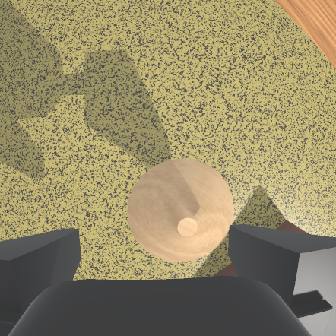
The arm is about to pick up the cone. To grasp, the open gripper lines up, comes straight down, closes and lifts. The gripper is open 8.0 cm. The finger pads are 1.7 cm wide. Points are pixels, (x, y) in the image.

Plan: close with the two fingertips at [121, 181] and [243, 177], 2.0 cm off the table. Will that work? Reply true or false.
false
